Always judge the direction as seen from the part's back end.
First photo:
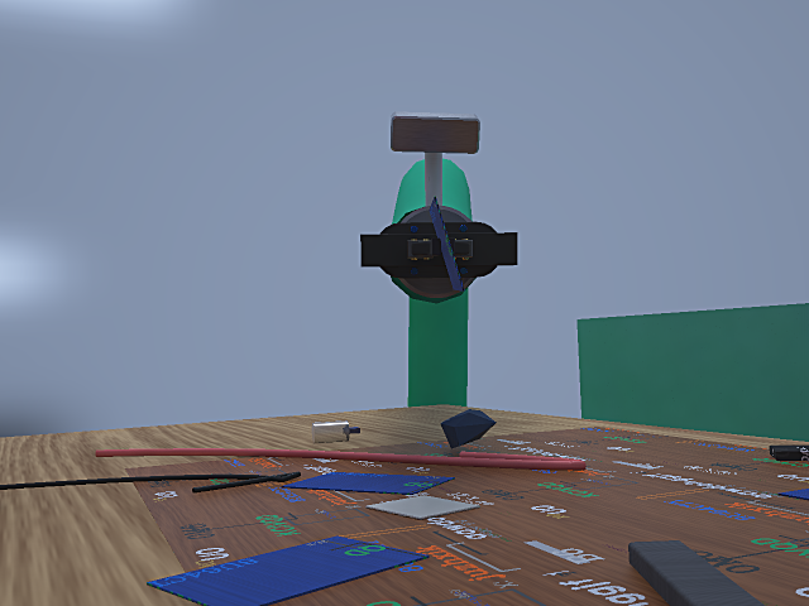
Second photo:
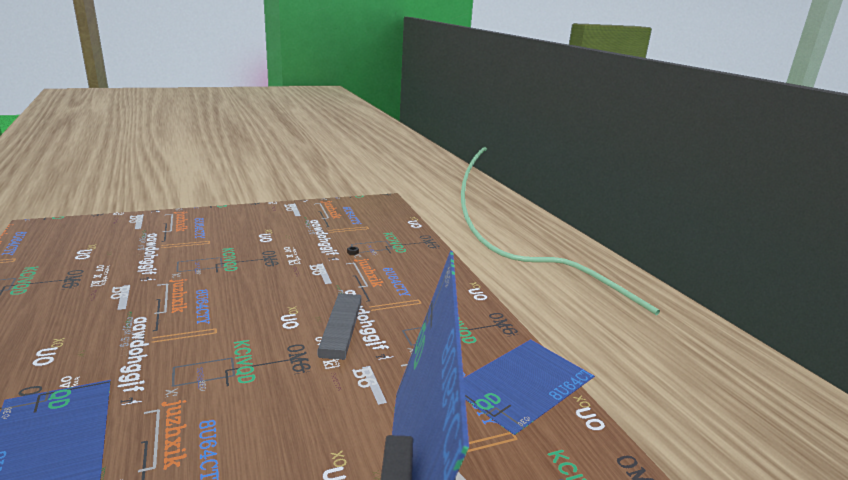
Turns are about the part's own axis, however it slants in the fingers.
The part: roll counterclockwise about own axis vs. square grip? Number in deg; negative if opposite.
-16
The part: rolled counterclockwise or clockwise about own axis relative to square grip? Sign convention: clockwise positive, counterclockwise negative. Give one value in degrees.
16
